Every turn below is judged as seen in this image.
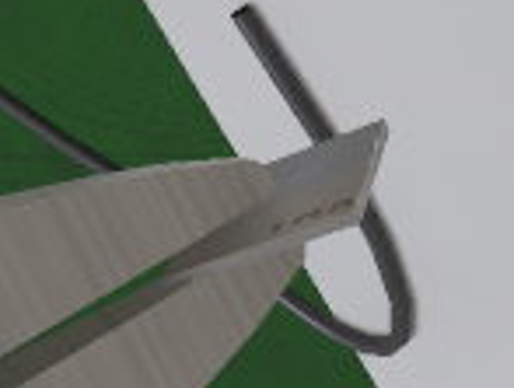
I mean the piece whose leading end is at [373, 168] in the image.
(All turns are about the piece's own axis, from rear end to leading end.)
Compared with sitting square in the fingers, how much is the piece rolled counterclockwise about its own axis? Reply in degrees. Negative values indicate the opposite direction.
12
